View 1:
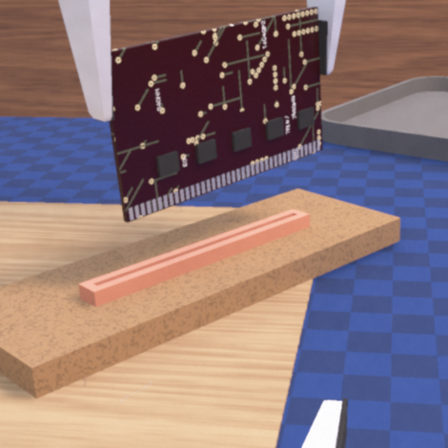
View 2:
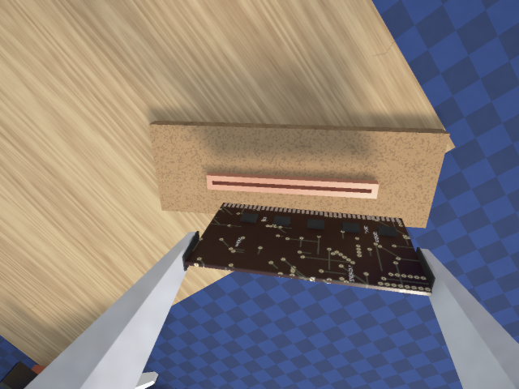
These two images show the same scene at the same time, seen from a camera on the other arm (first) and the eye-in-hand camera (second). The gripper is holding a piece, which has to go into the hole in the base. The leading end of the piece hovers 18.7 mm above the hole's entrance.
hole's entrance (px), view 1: (205, 245)
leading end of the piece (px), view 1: (232, 182)
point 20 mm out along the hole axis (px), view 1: (201, 183)
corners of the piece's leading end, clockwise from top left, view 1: (129, 219), (315, 150), (319, 151), (132, 221)
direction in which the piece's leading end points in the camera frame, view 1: [0.05, 0.89, 0.45]
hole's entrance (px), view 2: (289, 186)
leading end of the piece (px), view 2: (308, 211)
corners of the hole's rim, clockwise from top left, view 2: (214, 180), (369, 189), (368, 193), (214, 184)
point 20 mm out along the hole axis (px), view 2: (287, 205)
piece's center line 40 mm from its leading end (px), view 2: (301, 266)
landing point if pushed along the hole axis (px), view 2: (308, 193)
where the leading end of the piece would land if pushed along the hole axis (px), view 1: (235, 239)
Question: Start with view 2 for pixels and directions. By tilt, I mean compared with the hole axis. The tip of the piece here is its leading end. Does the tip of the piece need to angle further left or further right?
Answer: Further left
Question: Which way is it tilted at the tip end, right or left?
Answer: right
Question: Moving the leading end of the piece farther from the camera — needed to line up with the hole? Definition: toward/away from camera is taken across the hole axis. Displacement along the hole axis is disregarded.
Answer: no
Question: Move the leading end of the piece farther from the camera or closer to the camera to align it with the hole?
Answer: closer
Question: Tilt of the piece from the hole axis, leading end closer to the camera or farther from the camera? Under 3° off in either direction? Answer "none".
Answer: none
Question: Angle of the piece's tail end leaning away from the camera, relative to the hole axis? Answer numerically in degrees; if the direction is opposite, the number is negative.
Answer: 0
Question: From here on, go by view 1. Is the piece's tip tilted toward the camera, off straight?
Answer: No.
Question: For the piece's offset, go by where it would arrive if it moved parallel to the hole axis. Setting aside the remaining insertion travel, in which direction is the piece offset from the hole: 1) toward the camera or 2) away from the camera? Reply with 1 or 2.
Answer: 2
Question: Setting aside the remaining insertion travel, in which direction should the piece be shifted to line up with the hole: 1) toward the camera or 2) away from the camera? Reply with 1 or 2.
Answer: 1
